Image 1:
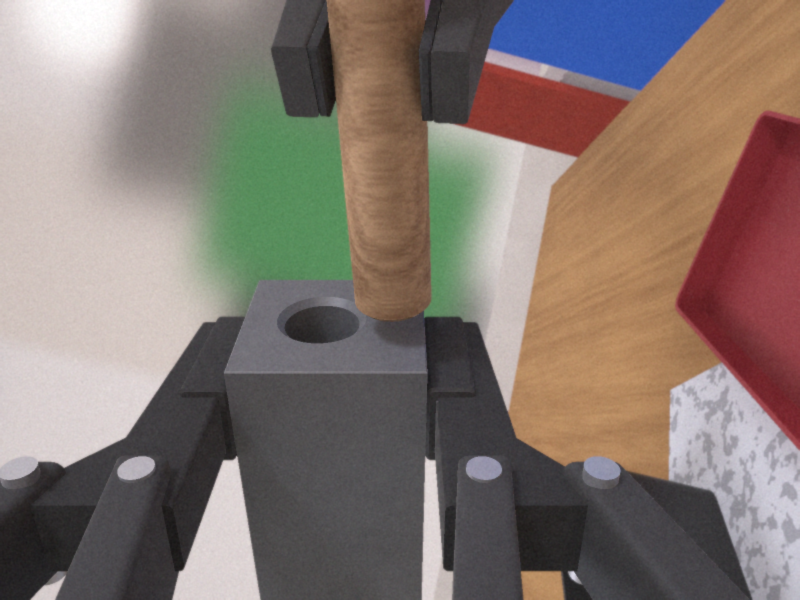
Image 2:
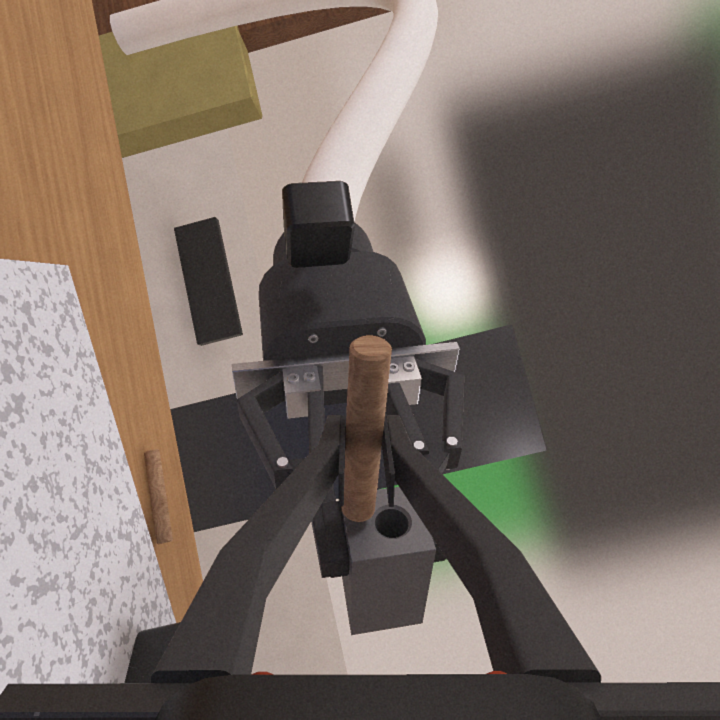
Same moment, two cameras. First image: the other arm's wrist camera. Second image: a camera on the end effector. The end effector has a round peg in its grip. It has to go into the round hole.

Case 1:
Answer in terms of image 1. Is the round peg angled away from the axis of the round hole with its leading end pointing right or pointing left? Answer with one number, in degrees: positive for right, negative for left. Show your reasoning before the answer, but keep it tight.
Leading end at (393, 303)
30 mm back along its center line: (383, 125)
If it were straight, that would be at (392, 122)
The difference has a component of 9.8 px left
At about 7.03 px/mm, that's 9.8 / 7.03 = 1.4 mm
Its tail end leans asin(1.4 / 30) = 3° that way, so its leading end points right
=> +3
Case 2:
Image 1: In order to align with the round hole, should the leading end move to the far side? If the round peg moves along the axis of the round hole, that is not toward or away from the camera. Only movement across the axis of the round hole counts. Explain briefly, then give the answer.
Image 1: leading end at (393, 303), round hole at (321, 318)
Image 2: leading end at (358, 509), round hole at (391, 521)
Let g be the gap along the axis, d the offset away from image 1's camera, and s the offset to the right in image 1
s ≈ 12.2 mm
In image 1 it looks 1.6 mm out along the axis: 0.85 g + 0.52 d - 0.03 s = 1.6
In image 2 it looks 2.9 mm out along the axis: 0.57 g - 0.77 d - 0.29 s = 2.9
Solving: g = 5.1 mm, d = -4.6 mm
=> Yes
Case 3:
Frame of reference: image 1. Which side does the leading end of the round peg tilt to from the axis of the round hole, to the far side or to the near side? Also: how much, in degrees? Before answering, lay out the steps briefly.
Leading end at (393, 303)
30 mm back along its center line: (383, 125)
If it were straight, that would be at (392, 122)
The difference has a component of 2.2 px to the near side
At about 1.96 px/mm, that's 2.2 / 1.96 = 1.1 mm
Its tail end leans asin(1.1 / 30) = 2° that way, so its leading end points to the far side
=> Far side, 2 degrees
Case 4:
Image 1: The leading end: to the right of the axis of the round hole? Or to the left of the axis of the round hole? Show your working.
Leading end at (393, 303), round hole at (321, 318)
Gap along the axis ≈ 5.1 mm
Pushed straight in, it lands at (393, 330)
Its miss has a component of 71.3 px right
Scale that way ≈ 5.85 px/mm
Offset = 71.3 / 5.85 = 12.2 mm
=> Right
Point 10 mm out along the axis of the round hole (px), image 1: (318, 267)
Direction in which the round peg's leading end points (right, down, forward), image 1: [0.04, 0.84, 0.53]
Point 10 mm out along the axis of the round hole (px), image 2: (393, 505)
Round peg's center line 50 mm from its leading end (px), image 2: (365, 411)
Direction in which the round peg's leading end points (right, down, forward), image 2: [-0.05, 0.80, 0.60]
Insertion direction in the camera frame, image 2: [-0.02, 0.77, 0.64]
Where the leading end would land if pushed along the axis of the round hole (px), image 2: (358, 517)
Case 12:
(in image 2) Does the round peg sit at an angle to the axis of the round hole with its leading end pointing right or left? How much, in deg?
Left, 2 degrees
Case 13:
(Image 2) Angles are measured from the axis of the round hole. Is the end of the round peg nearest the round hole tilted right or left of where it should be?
left
